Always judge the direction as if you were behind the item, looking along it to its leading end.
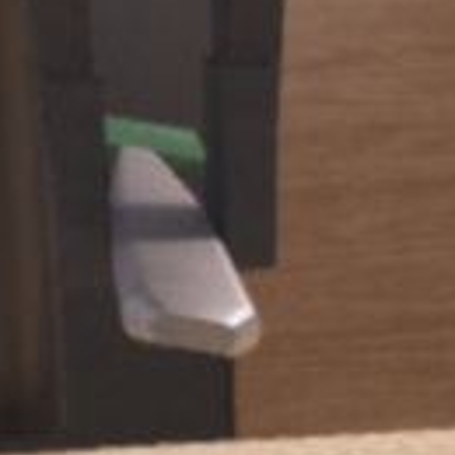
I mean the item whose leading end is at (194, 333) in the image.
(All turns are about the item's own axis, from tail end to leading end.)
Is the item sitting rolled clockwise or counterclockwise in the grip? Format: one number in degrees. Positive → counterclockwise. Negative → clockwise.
+14

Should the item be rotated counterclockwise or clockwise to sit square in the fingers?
clockwise
